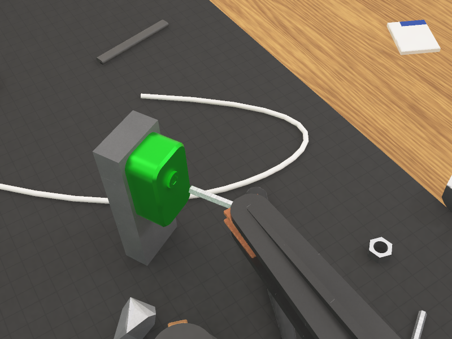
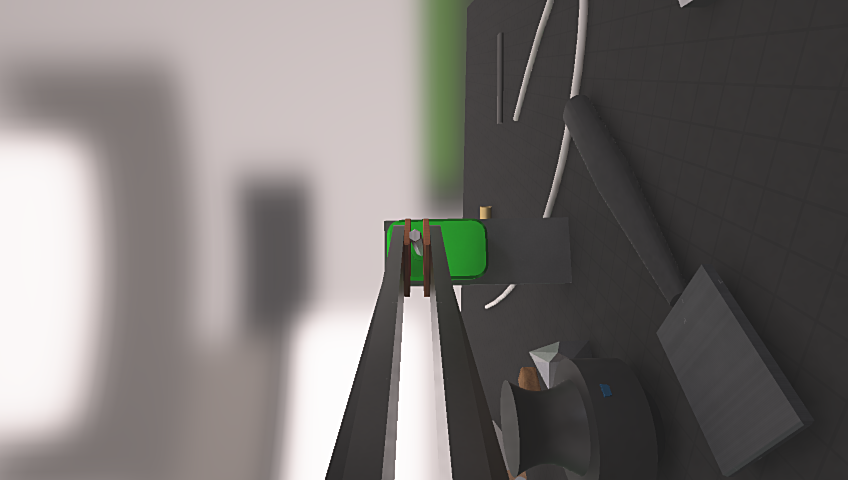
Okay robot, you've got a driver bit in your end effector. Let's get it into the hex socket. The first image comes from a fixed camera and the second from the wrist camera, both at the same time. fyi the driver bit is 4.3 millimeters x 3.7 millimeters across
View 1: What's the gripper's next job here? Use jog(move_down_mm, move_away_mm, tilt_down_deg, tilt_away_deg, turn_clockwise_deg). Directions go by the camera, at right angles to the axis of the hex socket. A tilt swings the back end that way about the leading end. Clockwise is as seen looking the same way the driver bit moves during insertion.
jog(-1.0, 0.7, 2, 2, -1)
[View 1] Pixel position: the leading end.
(190, 189)
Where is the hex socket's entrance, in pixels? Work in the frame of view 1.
(174, 180)
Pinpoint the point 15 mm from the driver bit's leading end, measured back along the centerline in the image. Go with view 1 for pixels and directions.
(216, 199)
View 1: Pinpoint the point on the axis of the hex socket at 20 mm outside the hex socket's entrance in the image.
(208, 195)
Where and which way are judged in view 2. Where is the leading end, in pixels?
(421, 251)
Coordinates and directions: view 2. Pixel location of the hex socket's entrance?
(421, 250)
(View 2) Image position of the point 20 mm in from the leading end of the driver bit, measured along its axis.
(419, 246)
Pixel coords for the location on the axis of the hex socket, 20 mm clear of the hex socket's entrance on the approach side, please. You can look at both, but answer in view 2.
(421, 246)
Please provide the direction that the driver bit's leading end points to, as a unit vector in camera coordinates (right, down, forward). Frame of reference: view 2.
[0.05, 0.12, 0.99]
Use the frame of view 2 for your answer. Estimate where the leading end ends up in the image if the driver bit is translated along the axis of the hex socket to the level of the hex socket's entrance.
(421, 253)
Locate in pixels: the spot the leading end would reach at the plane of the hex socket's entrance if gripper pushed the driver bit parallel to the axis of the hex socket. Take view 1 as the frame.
(173, 181)
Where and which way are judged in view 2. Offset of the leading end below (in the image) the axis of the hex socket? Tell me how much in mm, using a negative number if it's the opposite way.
1
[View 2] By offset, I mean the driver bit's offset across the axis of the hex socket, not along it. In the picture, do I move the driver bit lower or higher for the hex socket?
Move it higher in the picture.
